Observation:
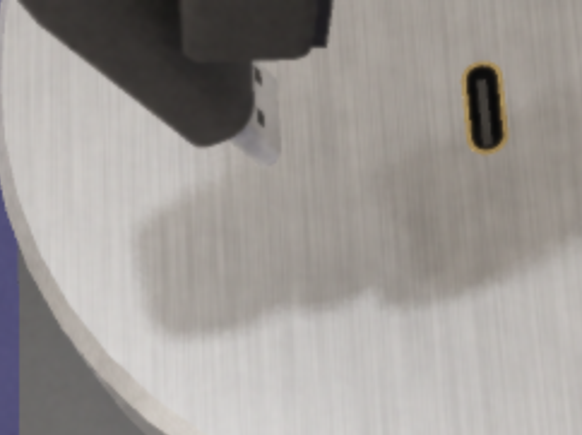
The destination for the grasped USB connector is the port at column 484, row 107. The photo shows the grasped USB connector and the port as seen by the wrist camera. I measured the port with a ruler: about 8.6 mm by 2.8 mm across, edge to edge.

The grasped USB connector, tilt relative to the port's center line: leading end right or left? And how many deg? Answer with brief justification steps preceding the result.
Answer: Leading end at (267, 121)
10 mm back along its center line: (198, 61)
If it were straight, that would be at (246, 47)
The difference has a component of 51.2 px left
At about 13.69 px/mm, that's 51.2 / 13.69 = 3.7 mm
Its rear end leans asin(3.7 / 10) = 22° that way, so its leading end points right
Final answer: right, 22°
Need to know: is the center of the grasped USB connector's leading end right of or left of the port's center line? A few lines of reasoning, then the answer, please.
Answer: Leading end at (267, 121), port at (484, 107)
Gap along the axis ≈ 18.8 mm
Pushed straight in, it lands at (297, 232)
Its miss has a component of 202.4 px left
Scale that way ≈ 11.29 px/mm
Offset = 202.4 / 11.29 = 17.9 mm
Final answer: left
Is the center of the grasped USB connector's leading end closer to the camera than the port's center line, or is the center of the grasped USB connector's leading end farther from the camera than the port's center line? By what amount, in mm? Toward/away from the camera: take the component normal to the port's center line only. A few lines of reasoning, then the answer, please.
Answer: Leading end at (267, 121), port at (484, 107)
Gap along the axis ≈ 18.8 mm
Pushed straight in, it lands at (297, 232)
Its miss has a component of 88.1 px closer to the camera
Scale that way ≈ 9.85 px/mm
Offset = 88.1 / 9.85 = 8.9 mm
Final answer: closer, 8.9 mm
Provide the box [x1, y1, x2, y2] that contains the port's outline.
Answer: [465, 65, 503, 150]
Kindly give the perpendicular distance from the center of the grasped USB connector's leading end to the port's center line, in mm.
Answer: 20.0 mm
